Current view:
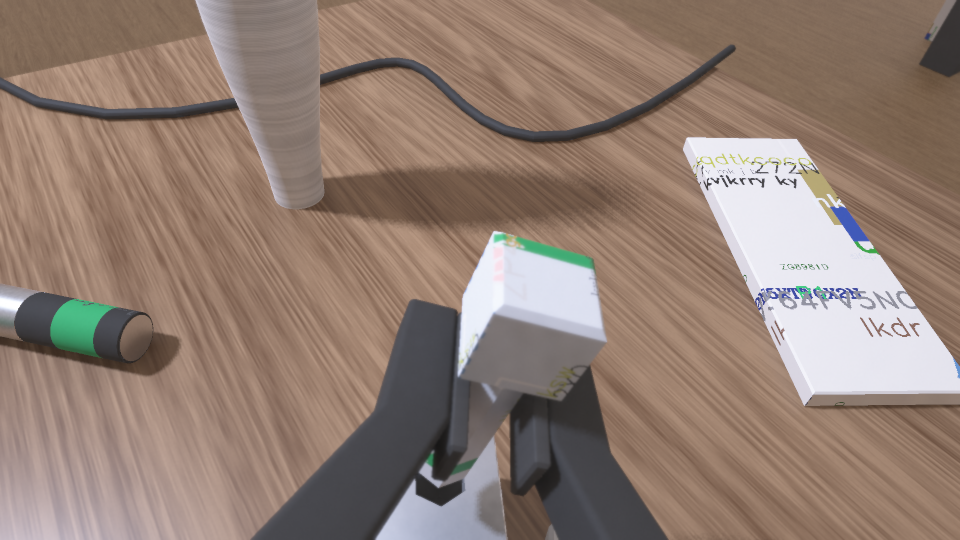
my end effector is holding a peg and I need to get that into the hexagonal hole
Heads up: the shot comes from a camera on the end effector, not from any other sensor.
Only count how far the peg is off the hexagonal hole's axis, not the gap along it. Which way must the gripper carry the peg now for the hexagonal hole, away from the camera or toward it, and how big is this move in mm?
Away from the camera, 3.4 mm.
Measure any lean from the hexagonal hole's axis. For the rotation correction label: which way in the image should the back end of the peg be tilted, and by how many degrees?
Left, 17°
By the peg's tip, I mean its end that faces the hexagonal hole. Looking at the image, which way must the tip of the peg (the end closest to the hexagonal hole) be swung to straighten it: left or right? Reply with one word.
right
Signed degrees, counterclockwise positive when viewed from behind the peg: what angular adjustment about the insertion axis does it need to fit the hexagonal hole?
+7
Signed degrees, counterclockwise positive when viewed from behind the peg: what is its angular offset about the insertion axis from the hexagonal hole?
-7
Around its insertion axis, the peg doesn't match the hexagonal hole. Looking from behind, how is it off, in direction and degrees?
Clockwise by 7°
